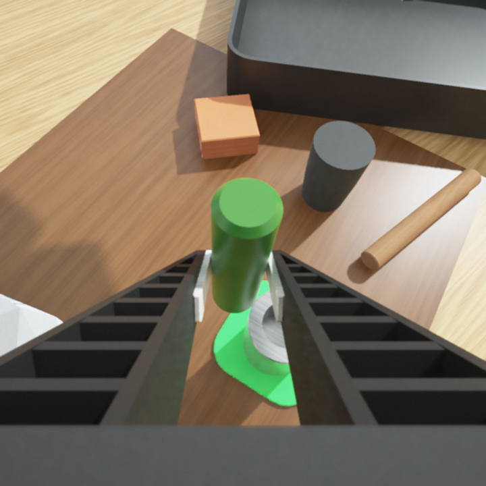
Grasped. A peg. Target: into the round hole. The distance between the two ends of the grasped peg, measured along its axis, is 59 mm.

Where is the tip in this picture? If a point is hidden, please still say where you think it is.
(234, 292)
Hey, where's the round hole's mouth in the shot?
(285, 324)
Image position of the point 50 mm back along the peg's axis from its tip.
(244, 223)
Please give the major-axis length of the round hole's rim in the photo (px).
48 px
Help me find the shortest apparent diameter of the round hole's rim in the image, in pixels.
45 px
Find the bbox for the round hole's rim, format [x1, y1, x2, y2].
[262, 301, 309, 348]
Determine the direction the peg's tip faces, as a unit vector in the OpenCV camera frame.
[-0.06, 0.47, 0.88]
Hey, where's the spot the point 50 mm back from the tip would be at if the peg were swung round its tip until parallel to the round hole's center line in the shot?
(241, 227)
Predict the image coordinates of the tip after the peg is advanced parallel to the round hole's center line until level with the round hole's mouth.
(233, 299)
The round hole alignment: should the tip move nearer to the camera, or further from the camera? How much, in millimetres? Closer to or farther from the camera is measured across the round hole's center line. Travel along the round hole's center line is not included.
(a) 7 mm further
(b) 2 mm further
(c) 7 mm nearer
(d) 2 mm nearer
d
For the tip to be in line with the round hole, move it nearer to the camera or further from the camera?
Nearer
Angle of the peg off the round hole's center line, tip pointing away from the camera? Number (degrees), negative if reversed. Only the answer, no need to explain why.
-1
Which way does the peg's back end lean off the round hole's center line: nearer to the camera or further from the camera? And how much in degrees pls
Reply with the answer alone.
Further, 1 deg
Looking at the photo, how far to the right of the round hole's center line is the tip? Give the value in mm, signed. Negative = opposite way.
-21
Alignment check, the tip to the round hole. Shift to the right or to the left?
Right
